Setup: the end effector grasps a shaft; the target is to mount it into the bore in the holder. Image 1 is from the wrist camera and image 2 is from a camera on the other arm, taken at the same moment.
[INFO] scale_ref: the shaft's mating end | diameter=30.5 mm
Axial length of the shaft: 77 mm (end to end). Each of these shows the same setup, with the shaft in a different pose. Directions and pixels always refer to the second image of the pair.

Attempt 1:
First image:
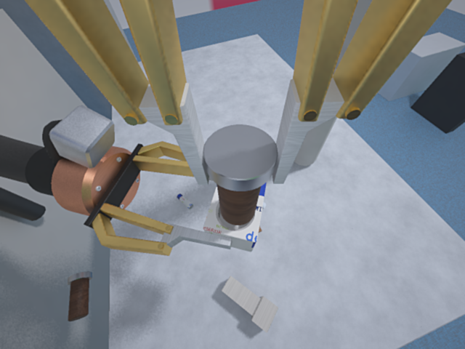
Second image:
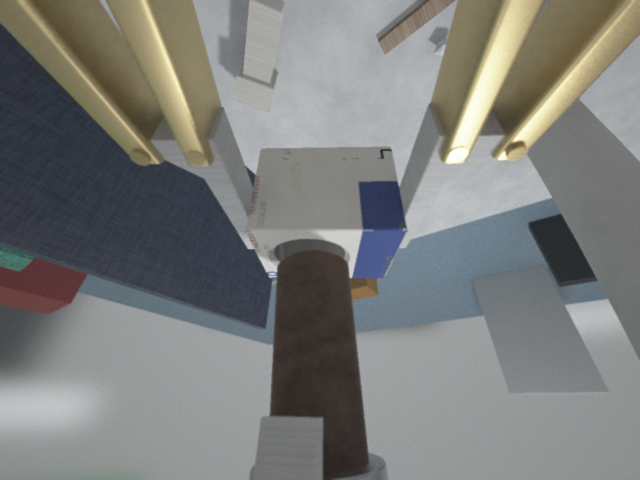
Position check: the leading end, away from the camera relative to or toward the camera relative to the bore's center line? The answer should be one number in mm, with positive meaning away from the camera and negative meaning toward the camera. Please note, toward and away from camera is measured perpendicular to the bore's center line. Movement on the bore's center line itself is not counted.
2

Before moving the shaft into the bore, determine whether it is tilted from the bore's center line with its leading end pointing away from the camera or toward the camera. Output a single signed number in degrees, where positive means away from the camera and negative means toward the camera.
1
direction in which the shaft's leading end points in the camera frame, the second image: [-0.04, -0.86, 0.51]

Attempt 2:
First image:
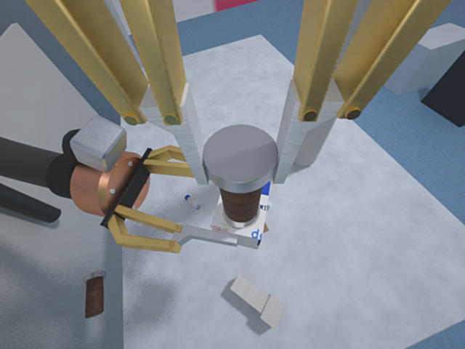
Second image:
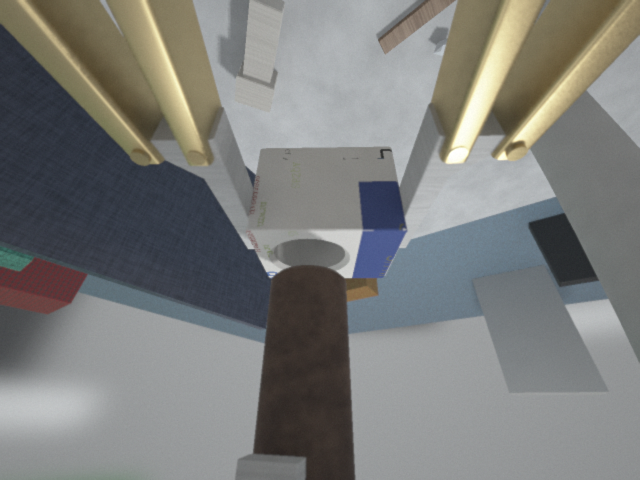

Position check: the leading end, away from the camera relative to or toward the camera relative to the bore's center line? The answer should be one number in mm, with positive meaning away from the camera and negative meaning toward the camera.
0

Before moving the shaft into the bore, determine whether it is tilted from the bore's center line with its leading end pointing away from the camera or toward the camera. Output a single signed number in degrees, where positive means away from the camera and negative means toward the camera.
0
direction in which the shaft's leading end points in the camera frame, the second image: [0.00, -0.86, 0.50]
